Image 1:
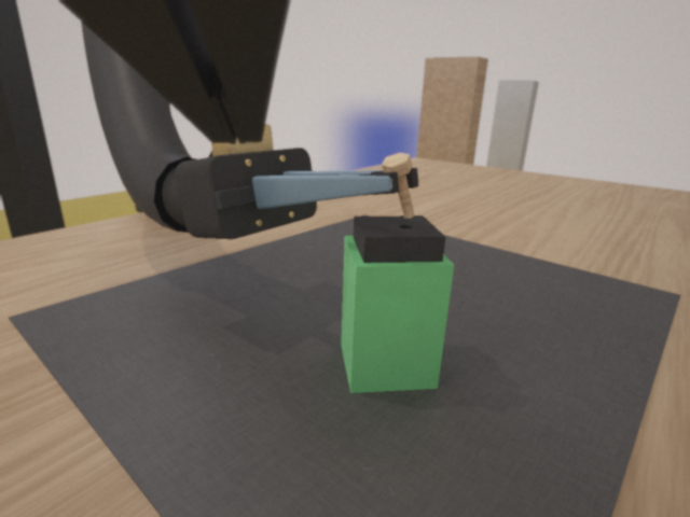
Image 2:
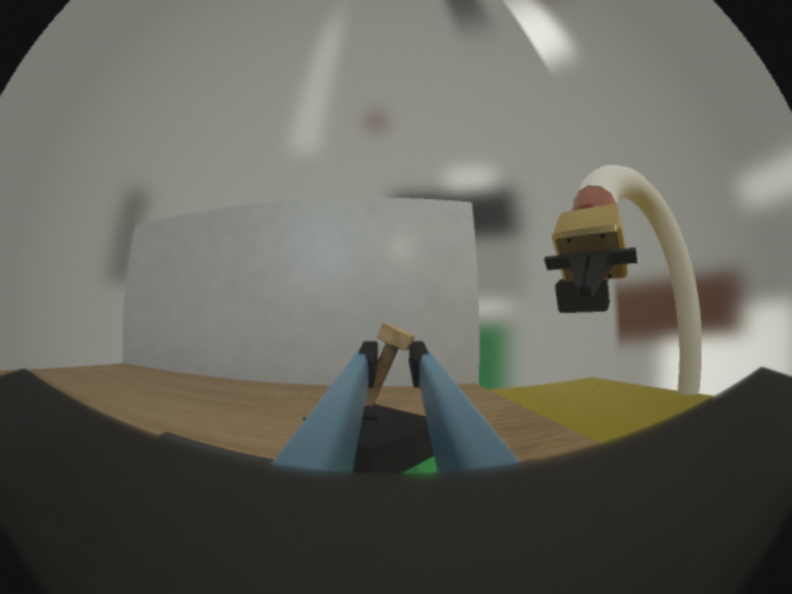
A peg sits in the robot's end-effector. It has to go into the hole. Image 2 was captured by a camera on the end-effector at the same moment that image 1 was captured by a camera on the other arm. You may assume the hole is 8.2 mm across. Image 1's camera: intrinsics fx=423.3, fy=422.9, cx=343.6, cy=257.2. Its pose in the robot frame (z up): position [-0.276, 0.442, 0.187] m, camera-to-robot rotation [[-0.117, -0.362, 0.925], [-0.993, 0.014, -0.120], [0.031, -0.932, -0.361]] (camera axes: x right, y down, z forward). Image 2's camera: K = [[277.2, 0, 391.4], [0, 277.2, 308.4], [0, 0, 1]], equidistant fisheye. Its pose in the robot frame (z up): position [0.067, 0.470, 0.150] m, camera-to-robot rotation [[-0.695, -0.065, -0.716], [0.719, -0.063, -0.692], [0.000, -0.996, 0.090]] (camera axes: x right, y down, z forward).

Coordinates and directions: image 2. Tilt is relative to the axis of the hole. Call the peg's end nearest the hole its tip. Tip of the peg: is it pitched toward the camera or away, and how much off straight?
Away, 7°
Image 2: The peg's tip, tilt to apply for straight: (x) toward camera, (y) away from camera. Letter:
x
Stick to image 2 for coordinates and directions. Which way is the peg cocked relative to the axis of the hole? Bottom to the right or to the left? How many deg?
Left, 23°
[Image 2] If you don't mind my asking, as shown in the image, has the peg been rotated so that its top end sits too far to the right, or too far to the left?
Its top end sits 23° too far to the right.
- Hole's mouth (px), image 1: [405, 226]
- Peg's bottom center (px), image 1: [409, 215]
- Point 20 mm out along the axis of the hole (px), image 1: [408, 196]
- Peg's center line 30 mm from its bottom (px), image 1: [399, 173]
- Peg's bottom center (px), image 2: [367, 402]
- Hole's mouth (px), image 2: [369, 417]
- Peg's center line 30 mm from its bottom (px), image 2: [391, 347]
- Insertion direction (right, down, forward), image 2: [0.00, 1.00, -0.09]
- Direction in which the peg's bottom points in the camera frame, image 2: [-0.39, 0.92, 0.00]
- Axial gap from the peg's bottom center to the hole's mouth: 7.7 mm
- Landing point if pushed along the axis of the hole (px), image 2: [367, 416]
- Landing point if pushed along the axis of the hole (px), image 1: [408, 226]
